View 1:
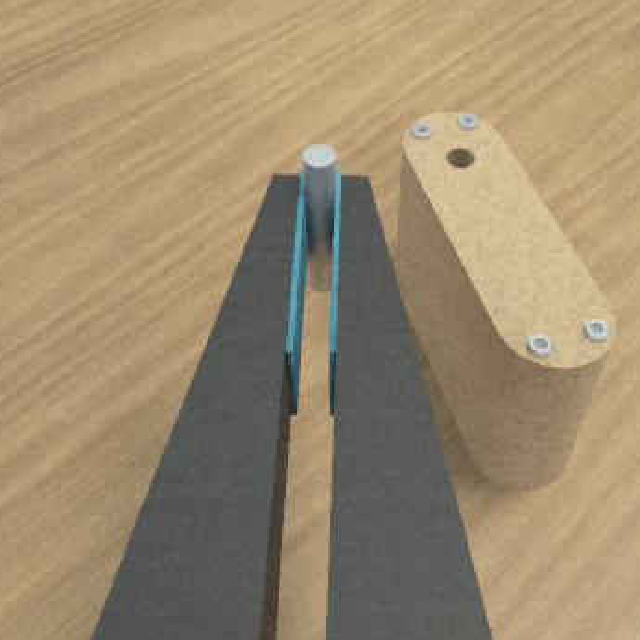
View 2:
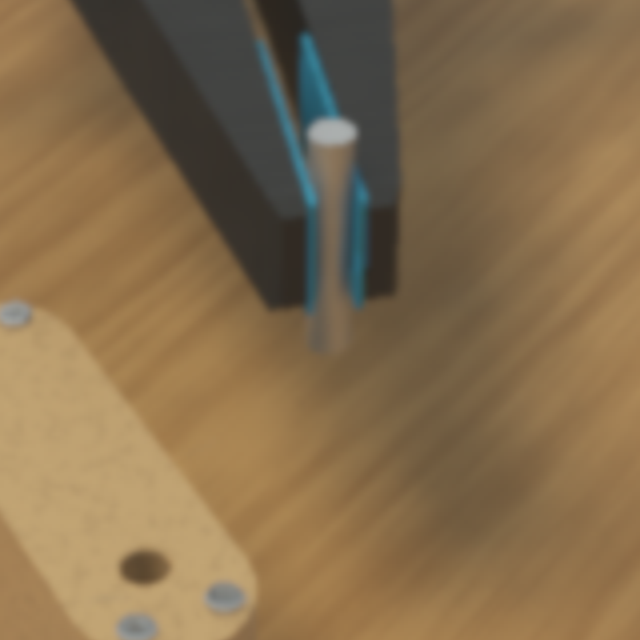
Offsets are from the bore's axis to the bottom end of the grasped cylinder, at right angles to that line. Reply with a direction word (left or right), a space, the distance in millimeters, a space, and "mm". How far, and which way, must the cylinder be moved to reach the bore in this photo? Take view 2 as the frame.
left 22 mm
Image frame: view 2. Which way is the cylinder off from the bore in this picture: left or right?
right
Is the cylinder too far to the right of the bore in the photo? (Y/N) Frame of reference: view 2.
Y
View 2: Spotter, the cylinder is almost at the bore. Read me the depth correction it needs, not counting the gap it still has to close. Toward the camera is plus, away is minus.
+39 mm
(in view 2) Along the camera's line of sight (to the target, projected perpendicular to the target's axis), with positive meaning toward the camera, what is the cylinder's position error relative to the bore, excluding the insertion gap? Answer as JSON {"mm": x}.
{"mm": -39}
